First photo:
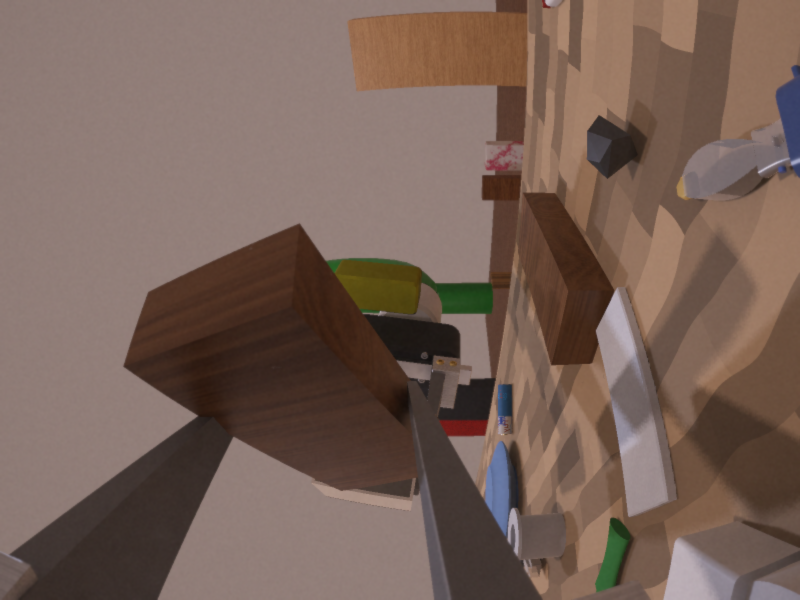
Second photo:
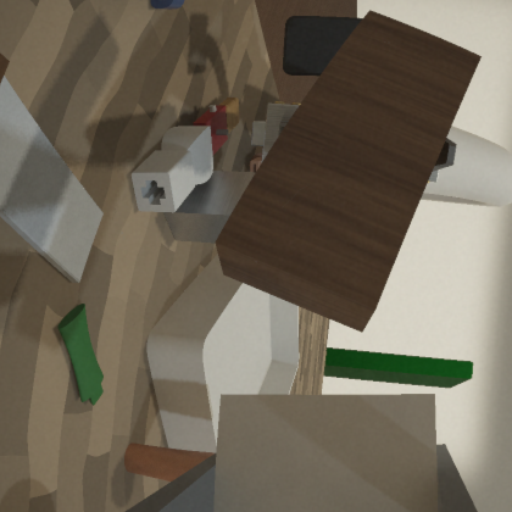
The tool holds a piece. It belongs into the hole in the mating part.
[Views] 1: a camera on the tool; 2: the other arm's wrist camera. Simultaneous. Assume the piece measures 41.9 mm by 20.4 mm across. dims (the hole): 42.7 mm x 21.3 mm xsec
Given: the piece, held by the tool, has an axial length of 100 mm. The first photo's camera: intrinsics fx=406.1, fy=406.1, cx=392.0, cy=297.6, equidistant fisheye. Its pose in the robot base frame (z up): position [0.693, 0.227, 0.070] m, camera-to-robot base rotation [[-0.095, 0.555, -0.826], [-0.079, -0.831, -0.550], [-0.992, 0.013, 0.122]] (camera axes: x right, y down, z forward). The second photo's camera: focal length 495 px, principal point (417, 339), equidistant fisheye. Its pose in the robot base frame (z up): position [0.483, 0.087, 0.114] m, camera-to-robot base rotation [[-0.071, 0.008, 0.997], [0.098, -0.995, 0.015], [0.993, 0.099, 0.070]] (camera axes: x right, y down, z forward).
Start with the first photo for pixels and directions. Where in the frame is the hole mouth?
(365, 467)
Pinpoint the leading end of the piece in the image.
(389, 456)
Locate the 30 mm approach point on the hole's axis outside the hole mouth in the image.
(359, 450)
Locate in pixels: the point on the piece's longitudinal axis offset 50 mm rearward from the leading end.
(325, 406)
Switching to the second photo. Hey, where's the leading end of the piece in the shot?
(292, 290)
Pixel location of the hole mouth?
(333, 407)
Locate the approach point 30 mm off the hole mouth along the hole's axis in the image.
(338, 287)
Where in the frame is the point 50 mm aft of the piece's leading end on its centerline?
(364, 147)
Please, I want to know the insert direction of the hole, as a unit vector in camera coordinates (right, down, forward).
[0.02, 0.94, -0.34]
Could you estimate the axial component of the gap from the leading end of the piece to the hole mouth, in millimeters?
30.0 mm
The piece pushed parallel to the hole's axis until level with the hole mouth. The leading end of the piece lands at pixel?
(284, 407)
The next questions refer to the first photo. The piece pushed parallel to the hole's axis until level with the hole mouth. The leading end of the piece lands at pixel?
(391, 472)
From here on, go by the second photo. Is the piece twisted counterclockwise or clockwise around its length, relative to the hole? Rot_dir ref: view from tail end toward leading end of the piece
Counterclockwise
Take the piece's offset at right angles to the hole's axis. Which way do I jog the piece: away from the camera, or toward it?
toward
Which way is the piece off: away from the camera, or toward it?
away
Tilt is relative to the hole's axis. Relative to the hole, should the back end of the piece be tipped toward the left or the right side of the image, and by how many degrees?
Toward the left side, 19 degrees
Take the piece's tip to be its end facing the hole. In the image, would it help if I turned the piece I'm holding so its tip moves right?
Yes
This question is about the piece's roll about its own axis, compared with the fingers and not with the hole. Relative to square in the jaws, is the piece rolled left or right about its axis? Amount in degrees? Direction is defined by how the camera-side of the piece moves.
Right, 2 deg
